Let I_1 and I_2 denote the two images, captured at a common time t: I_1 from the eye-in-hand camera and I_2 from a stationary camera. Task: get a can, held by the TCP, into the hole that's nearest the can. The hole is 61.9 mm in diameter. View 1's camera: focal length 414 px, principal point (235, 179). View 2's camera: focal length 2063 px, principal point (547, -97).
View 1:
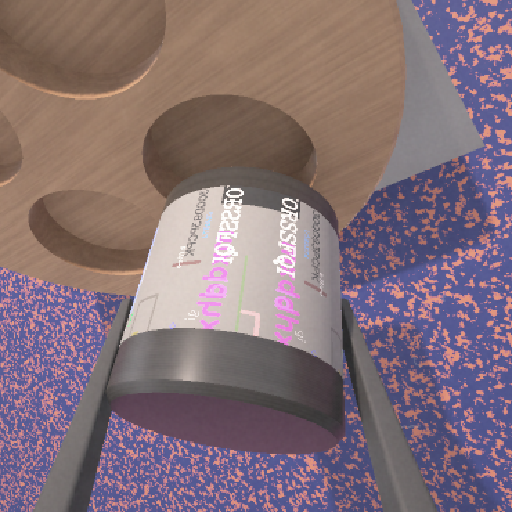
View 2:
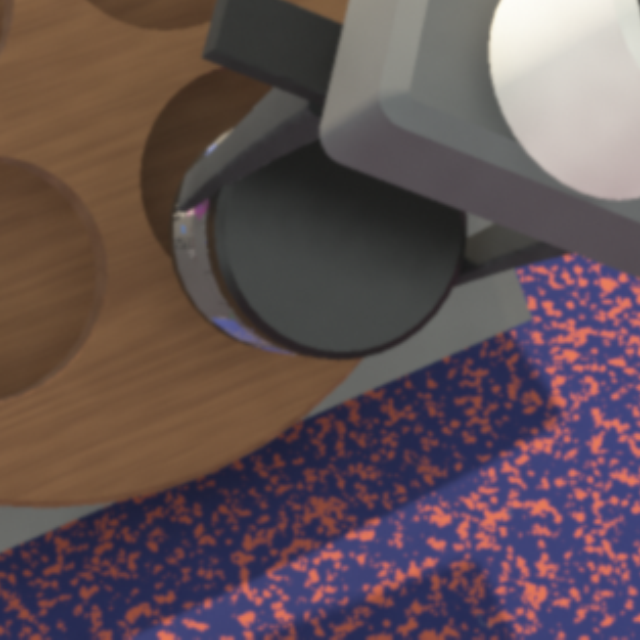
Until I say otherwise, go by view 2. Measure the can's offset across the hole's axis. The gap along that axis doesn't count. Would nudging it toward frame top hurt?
No
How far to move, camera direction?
1.1 mm toward the camera.
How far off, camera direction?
1.1 mm too far from the camera.
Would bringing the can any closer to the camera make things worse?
No
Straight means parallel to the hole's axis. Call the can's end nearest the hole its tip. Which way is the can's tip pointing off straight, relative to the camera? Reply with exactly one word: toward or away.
away
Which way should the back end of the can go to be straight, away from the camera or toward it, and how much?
Away from the camera, 4 degrees.
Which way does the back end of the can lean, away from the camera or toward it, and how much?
Toward the camera, 4 degrees.
